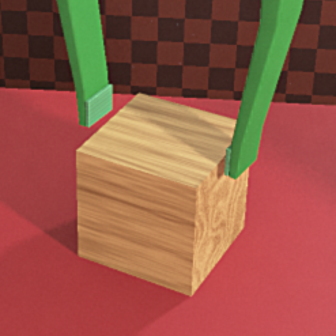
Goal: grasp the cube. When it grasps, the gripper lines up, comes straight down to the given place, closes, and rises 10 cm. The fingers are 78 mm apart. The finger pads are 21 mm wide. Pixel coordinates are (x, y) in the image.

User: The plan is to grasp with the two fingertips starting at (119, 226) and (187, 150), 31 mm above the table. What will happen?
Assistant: It's held firmly, and lifts cleanly.
